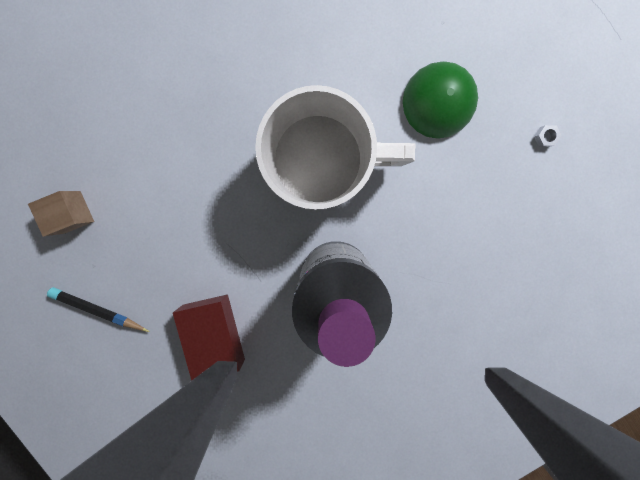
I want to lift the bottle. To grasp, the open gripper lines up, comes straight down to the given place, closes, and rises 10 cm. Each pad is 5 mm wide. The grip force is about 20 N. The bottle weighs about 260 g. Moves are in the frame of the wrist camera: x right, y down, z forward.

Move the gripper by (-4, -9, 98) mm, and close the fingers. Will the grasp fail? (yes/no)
yes

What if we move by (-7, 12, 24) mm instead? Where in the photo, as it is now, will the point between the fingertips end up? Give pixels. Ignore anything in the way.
(334, 382)

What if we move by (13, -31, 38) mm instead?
(384, 260)

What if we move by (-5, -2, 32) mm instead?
(338, 338)
